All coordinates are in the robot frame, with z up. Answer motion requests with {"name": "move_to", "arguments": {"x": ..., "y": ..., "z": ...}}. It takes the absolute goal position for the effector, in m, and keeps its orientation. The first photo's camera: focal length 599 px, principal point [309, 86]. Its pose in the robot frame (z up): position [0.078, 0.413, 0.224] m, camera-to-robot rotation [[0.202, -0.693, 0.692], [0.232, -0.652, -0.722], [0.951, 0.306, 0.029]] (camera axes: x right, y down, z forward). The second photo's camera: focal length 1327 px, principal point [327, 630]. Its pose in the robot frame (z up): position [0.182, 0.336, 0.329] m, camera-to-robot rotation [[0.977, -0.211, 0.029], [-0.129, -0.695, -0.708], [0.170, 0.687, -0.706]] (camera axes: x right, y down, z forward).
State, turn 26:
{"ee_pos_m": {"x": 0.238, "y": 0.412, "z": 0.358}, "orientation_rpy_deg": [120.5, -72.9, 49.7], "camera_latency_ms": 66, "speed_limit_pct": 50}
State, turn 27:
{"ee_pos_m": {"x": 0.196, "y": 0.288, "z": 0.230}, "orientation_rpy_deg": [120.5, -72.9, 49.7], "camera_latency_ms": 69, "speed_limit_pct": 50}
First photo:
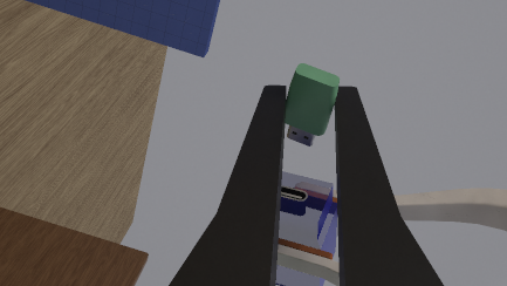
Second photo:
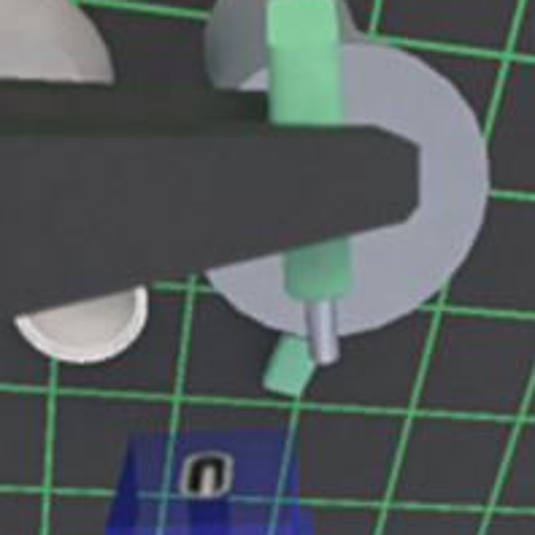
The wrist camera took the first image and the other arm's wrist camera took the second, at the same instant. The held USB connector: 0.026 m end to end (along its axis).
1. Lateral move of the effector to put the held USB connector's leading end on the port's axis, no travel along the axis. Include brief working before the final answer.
Now at {"x": 0.196, "y": 0.288, "z": 0.230}
Move by {"x": -0.011, "y": 0.001, "z": -0.001}
x: 0.196 - 0.011 = 0.185
y: 0.288 + 0.001 = 0.289
z: 0.230 - 0.001 = 0.229
So: {"name": "move_to", "arguments": {"x": 0.185, "y": 0.289, "z": 0.229}}
